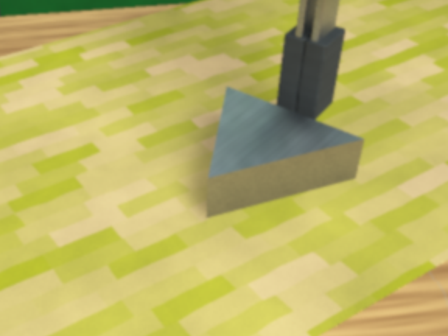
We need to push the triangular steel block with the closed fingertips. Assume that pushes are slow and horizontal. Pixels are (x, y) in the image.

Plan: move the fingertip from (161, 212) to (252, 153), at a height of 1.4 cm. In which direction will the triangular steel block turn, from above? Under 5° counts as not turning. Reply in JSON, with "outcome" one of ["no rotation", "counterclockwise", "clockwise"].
{"outcome": "counterclockwise"}
